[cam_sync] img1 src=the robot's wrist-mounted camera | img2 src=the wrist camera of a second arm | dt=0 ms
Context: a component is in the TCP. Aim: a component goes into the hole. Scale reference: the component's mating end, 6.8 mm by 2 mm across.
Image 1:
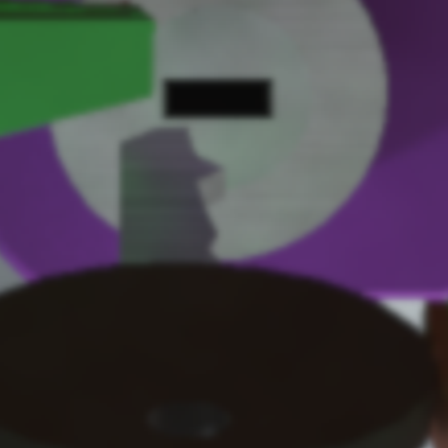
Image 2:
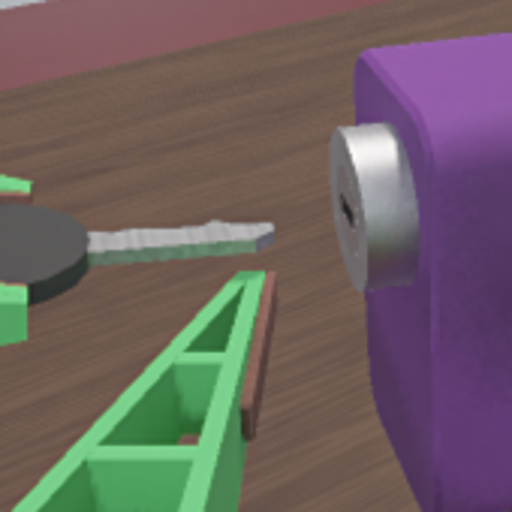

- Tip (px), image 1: (171,142)
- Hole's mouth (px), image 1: (217,98)
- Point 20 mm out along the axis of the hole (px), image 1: (235,178)
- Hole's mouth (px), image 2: (347,211)
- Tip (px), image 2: (272,232)
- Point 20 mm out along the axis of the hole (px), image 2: (204,232)
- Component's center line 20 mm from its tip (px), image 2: (120,245)
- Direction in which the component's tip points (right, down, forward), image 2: [0.96, -0.10, 0.26]
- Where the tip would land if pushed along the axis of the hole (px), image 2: (353,221)
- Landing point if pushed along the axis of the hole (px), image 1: (165,99)
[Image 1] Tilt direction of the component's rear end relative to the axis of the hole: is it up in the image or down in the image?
Down
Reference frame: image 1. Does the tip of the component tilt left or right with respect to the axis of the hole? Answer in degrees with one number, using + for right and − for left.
1.2
